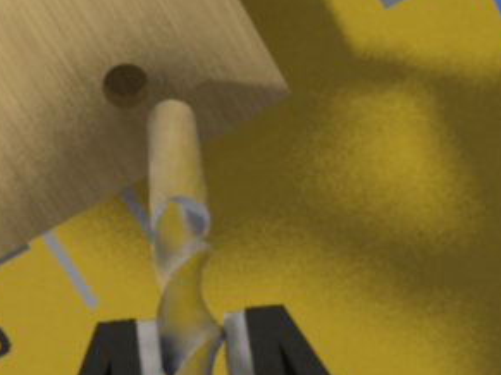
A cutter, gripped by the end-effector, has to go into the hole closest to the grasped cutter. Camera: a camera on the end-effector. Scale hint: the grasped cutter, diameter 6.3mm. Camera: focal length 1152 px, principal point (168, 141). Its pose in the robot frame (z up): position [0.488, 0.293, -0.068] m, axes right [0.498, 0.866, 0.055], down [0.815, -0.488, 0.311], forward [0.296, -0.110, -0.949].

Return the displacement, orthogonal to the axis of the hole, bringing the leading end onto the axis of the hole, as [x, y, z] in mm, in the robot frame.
[-4.5, -3.9, 0.0]
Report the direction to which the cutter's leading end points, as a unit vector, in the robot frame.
[-0.04, 0.05, -1.00]
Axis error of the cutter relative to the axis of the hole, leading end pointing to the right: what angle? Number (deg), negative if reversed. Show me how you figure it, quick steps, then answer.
Leading end at (171, 121)
50 mm back along its center line: (189, 319)
If it were straight, that would be at (203, 288)
The difference has a component of 17.3 px to the left
At about 11.3 px/mm, that's 17.3 / 11.3 = 1.5 mm
Its back end leans asin(1.5 / 50) = 2° that way, so its leading end points to the right
=> 2
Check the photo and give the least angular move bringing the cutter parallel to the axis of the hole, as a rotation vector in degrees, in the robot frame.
[-3, -2, 0]
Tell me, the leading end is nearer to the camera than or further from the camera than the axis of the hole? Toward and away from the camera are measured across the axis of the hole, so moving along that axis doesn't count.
further
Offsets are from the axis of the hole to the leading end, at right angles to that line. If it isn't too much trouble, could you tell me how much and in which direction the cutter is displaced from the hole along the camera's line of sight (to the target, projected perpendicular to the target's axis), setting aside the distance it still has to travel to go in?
2.6 mm away from the camera
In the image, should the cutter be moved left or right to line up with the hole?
Left
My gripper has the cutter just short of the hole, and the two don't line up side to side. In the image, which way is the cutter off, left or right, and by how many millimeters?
Right, 5.3 mm
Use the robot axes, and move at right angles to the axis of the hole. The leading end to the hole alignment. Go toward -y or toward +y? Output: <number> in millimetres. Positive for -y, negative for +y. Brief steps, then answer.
Move to the right ≈ -5.3 mm, along [0.39, 0.92, 0.00]
Move further from the camera ≈ -2.6 mm, along [0.92, -0.39, 0.00]
y: -5.3 × 0.92 + -2.6 × -0.39 = -3.9 mm
=> 3.9
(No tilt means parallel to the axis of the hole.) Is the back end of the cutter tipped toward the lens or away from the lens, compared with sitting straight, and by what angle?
Away from the lens, 3°
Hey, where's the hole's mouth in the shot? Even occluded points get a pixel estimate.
(125, 86)
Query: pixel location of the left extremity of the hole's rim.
(102, 89)
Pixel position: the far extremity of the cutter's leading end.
(173, 138)
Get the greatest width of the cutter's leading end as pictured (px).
39 px
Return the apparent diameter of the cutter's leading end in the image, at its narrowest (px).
36 px
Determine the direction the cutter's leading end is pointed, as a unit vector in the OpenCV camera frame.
[-0.03, -0.37, 0.93]
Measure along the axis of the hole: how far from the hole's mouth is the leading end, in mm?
10.3 mm
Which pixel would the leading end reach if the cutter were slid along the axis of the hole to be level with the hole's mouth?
(166, 99)
